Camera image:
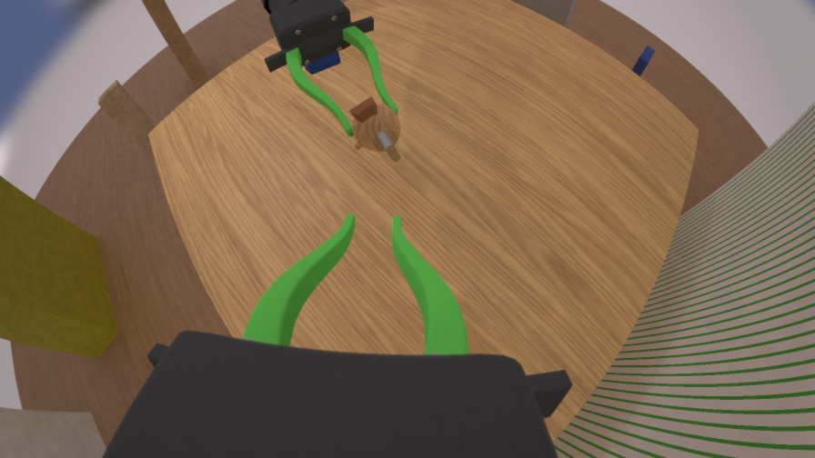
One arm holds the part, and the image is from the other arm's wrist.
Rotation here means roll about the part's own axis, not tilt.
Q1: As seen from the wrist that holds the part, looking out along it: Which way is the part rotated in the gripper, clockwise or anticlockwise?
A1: clockwise
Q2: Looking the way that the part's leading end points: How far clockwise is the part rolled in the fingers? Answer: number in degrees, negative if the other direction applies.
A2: 16.1
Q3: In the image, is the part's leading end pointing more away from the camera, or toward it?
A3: toward
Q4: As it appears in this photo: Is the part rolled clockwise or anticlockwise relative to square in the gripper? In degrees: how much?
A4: anticlockwise, 16.1°
